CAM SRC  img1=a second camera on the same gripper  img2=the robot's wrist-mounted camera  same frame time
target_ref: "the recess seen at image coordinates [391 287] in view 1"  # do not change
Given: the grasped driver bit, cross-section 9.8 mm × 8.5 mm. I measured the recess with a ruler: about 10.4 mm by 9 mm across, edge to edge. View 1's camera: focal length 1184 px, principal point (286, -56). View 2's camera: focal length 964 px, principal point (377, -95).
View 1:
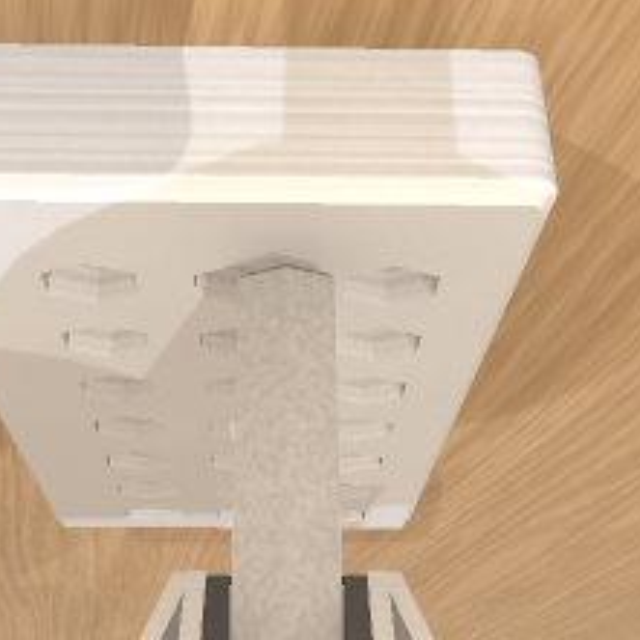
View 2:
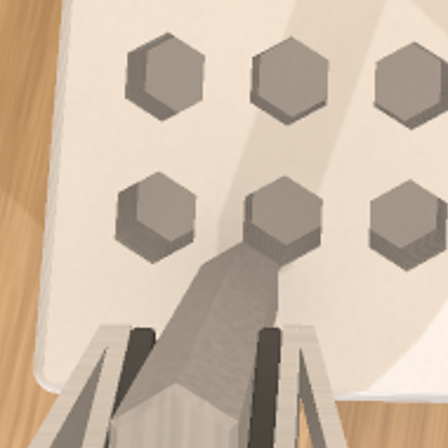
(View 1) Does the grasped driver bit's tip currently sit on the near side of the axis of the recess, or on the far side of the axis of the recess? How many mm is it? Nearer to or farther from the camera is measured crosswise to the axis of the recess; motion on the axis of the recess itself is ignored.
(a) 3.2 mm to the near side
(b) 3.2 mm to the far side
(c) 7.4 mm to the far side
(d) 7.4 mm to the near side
d
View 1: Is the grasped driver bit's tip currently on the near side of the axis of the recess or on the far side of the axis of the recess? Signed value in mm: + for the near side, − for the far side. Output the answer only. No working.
7.4
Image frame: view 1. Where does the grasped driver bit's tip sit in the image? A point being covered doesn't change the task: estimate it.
(286, 282)
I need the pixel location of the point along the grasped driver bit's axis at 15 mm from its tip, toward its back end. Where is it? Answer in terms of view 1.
(286, 456)
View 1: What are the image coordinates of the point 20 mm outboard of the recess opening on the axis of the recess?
(403, 510)
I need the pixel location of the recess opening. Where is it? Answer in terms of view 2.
(155, 217)
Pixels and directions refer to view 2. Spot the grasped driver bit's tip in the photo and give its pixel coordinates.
(240, 286)
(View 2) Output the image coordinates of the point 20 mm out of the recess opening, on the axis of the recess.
(115, 258)
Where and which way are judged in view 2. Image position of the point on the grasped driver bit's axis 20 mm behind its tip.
(218, 344)
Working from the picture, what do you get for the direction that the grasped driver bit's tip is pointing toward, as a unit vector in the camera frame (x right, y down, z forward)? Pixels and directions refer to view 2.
[-0.04, 0.13, 0.99]
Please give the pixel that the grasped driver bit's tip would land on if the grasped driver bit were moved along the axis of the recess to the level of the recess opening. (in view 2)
(242, 280)
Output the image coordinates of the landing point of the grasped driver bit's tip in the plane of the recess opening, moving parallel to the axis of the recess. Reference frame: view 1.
(286, 258)
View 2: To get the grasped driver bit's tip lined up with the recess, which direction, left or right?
left
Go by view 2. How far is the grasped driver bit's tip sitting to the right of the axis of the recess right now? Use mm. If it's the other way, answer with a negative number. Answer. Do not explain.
10.0
